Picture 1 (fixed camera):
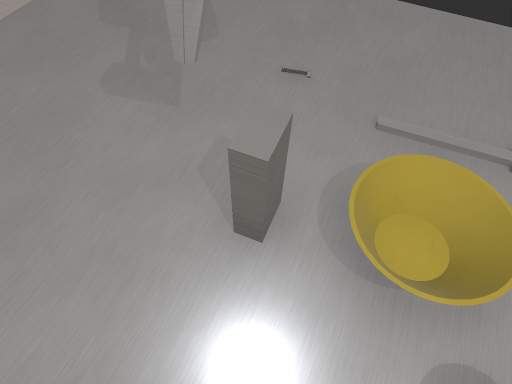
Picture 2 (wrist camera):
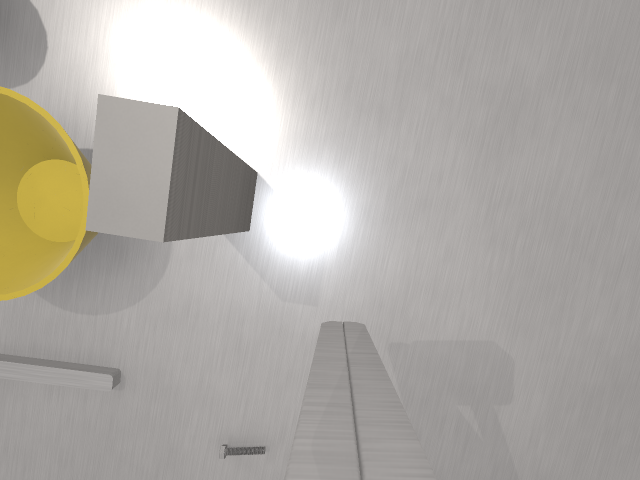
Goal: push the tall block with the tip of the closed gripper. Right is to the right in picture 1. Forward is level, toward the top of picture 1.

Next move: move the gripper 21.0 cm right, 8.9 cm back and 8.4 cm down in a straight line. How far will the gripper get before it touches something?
About 15.6 cm
